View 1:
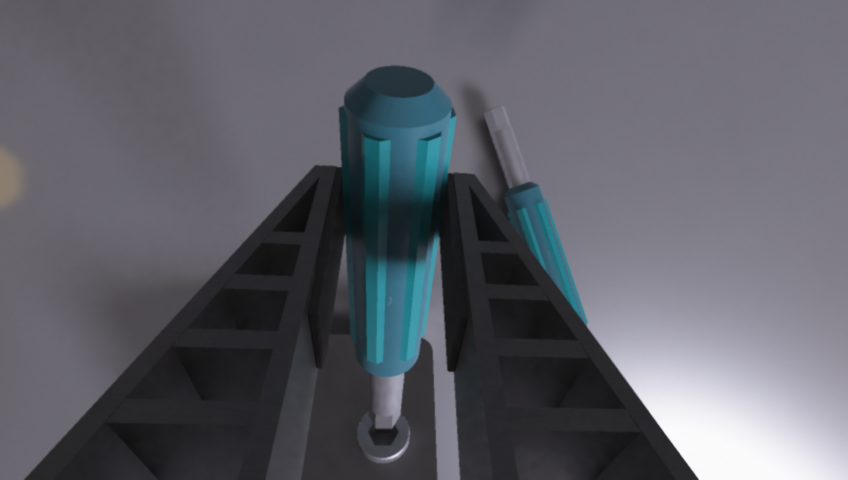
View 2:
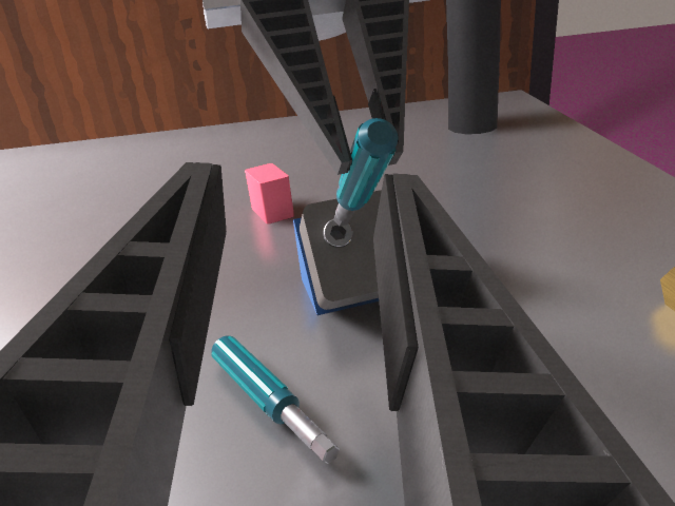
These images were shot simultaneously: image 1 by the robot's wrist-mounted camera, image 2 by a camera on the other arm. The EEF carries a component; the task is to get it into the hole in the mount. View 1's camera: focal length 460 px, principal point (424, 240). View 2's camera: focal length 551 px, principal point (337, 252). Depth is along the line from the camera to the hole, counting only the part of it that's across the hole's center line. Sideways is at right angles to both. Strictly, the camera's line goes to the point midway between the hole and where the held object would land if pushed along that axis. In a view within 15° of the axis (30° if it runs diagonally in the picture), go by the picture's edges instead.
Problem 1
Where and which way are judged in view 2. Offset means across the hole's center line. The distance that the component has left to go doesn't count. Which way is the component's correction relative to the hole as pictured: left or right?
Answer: Right
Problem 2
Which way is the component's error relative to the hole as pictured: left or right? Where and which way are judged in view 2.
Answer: Left
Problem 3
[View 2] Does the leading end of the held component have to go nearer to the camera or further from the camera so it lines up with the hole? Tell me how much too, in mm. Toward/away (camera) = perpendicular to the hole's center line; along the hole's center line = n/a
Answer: 2.2 mm nearer
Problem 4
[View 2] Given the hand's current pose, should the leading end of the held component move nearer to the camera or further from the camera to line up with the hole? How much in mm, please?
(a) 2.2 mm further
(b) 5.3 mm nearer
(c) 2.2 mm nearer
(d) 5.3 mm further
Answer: c
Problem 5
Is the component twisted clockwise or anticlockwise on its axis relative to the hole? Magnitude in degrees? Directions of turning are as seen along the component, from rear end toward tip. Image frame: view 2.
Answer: 0°
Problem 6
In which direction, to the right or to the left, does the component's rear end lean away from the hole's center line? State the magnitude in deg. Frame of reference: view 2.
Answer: 0°
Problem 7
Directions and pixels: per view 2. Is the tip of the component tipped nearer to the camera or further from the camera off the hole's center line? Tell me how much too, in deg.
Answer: 0°
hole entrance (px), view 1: (383, 431)
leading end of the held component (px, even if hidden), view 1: (384, 415)
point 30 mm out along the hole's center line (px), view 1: (385, 389)
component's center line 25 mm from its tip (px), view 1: (386, 375)
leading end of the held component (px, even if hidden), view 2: (341, 219)
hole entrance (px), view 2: (338, 232)
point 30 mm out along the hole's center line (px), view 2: (345, 217)
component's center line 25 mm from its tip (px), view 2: (347, 204)
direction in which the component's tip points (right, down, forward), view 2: [-0.13, 0.26, 0.96]
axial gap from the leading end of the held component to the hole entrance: 18.3 mm
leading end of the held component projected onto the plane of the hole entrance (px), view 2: (337, 228)
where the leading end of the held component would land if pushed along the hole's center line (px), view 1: (383, 439)
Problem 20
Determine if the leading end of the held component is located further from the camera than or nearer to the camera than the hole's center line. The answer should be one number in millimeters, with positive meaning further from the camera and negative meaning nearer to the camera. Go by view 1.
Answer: -2.8
